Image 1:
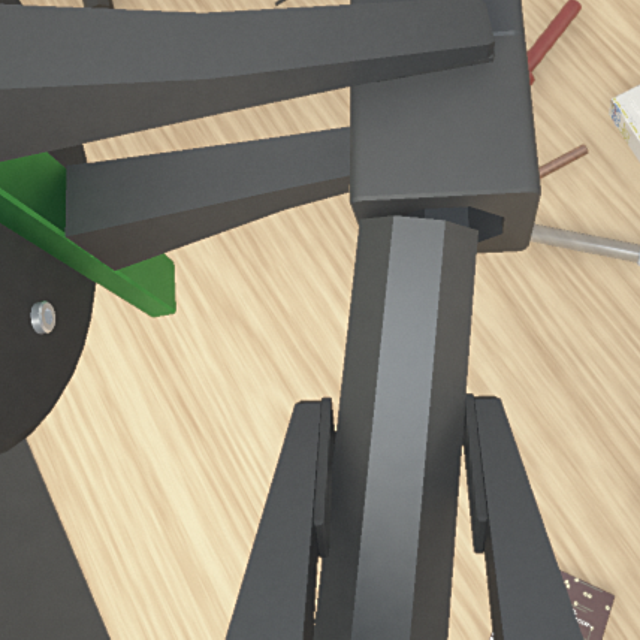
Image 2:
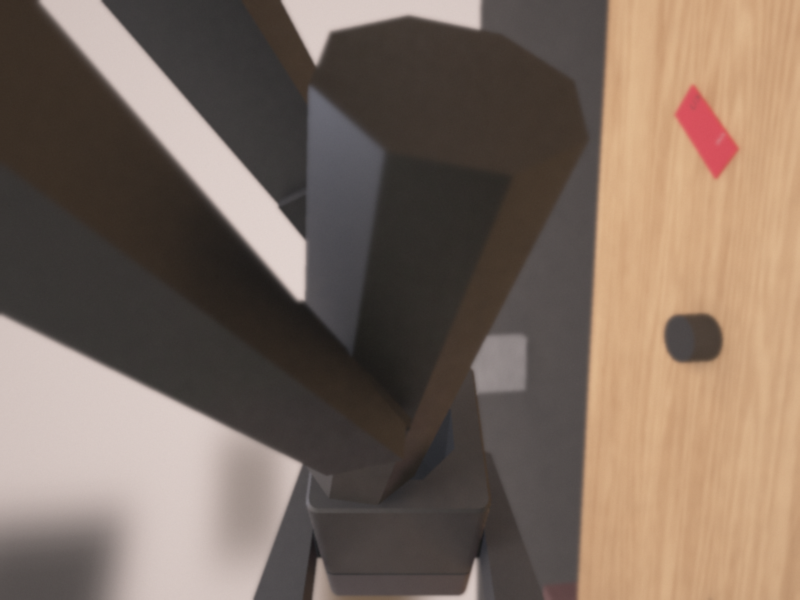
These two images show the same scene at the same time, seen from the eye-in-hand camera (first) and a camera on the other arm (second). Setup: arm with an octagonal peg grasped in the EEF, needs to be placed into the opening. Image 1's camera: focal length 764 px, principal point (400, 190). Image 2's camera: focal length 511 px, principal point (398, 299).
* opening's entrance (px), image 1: (446, 228)
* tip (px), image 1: (418, 229)
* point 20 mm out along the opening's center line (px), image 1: (454, 381)
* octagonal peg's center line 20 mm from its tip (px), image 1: (403, 392)
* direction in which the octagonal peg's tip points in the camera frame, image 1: [0.10, -0.97, 0.23]
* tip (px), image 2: (361, 445)
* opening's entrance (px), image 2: (398, 428)
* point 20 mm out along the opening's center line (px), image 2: (398, 331)
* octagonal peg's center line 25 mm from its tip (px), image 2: (387, 340)
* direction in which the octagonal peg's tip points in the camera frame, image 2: [-0.15, 0.61, 0.78]
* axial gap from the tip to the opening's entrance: 1.7 mm
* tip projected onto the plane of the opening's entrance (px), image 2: (362, 451)
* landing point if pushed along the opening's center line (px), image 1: (417, 216)

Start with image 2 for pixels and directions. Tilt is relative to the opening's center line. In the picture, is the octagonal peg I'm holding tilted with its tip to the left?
Yes

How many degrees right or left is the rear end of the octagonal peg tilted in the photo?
8° right.

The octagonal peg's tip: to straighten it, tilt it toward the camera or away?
Toward, by 8°.

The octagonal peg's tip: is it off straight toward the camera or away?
Away, by 8°.

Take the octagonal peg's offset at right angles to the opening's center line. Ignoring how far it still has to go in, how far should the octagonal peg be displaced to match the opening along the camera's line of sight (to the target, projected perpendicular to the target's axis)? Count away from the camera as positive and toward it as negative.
+3.2 mm

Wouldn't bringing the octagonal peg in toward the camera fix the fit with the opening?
No

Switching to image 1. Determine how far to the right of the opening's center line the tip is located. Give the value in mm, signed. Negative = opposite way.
-3.7

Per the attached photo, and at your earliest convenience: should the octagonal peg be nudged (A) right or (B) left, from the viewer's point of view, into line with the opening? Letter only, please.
A

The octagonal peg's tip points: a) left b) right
b

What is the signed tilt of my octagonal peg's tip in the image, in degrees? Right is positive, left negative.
7°
